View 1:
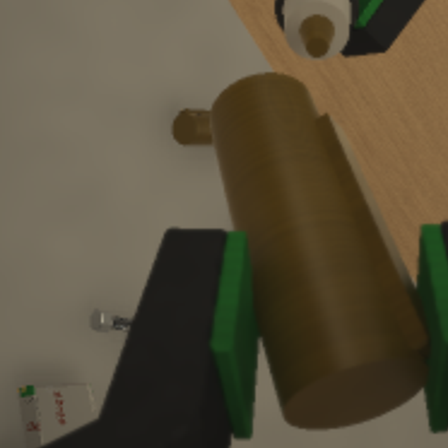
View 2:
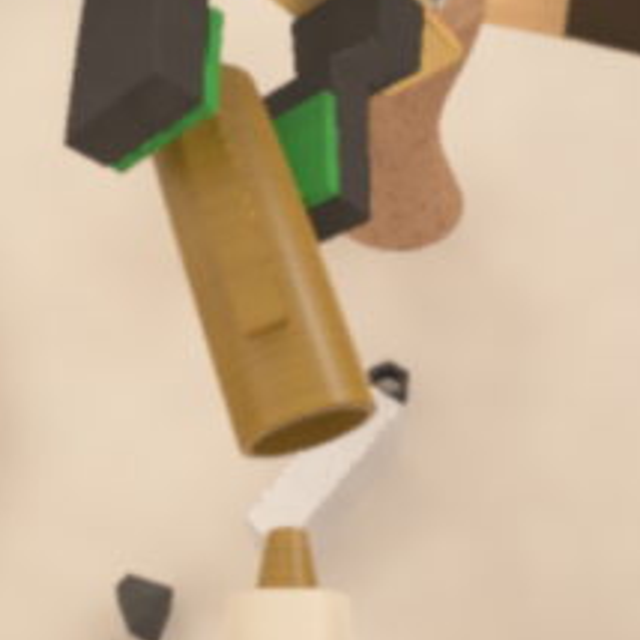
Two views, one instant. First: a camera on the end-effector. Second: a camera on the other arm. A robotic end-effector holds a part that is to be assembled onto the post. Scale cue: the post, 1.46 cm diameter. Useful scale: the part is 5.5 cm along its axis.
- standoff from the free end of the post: 15 mm
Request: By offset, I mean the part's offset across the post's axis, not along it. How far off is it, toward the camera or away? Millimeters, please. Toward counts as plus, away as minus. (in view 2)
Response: -11 mm
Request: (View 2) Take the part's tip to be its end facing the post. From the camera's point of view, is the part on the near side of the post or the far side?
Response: The far side.
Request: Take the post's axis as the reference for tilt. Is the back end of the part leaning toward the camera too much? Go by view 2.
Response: Yes
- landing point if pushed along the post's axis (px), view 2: (310, 551)
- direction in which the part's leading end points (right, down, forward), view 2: [0.30, 0.91, -0.28]
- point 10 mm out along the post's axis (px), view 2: (287, 445)
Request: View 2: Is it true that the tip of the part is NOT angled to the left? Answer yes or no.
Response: yes
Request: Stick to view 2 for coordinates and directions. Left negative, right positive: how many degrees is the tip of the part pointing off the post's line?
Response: 18°
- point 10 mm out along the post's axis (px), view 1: (317, 72)
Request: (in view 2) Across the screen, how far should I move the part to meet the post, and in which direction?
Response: 3 mm to the left
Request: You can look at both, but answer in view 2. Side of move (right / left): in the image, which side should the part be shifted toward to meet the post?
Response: Left
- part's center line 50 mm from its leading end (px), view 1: (345, 363)
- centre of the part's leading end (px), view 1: (261, 114)
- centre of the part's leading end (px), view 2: (309, 433)
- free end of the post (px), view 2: (287, 531)
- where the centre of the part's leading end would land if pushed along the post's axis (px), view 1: (267, 72)
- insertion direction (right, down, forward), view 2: [-0.01, 0.93, -0.36]
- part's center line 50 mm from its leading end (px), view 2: (206, 128)
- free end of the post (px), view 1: (317, 47)
